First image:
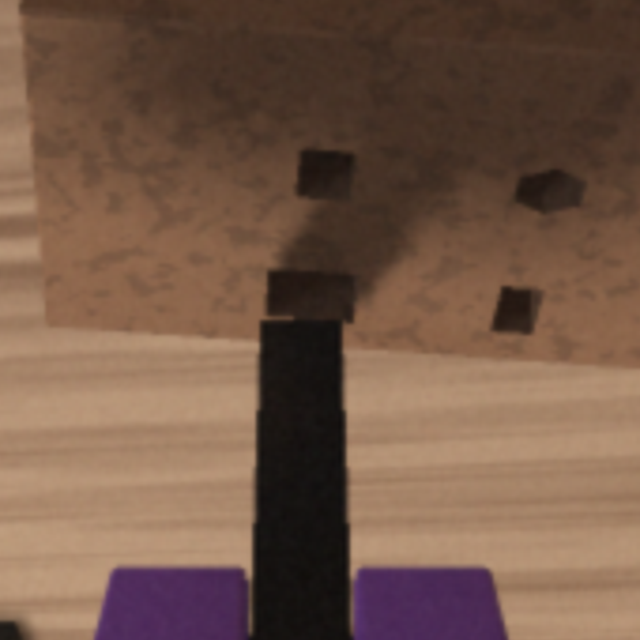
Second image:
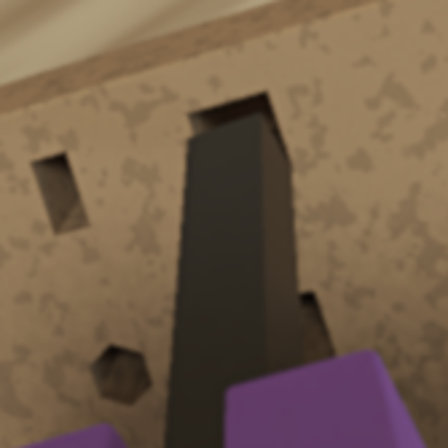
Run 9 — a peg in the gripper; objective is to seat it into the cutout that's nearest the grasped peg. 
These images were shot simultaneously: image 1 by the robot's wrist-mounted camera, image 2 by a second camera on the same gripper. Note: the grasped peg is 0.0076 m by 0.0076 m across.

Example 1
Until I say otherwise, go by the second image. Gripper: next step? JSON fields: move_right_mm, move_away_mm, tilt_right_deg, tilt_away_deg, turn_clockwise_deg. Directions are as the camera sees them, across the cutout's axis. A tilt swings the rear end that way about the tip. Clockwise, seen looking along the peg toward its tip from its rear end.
{"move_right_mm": -0.3, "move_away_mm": 0.7, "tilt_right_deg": -11, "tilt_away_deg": -18, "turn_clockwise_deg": 4}
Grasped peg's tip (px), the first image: (301, 353)
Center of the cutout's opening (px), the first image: (311, 296)
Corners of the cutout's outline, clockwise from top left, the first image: (268, 268), (360, 274), (353, 323), (264, 316)
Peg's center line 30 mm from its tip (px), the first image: (301, 615)
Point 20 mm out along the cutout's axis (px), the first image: (302, 499)
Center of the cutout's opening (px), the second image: (240, 142)
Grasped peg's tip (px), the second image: (239, 155)
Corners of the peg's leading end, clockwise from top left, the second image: (186, 137), (261, 112), (292, 173), (219, 197)
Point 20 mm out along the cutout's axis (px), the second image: (215, 218)
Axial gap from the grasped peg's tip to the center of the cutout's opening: 5.8 mm
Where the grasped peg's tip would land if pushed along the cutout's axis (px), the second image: (245, 137)
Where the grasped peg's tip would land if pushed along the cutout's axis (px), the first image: (303, 297)
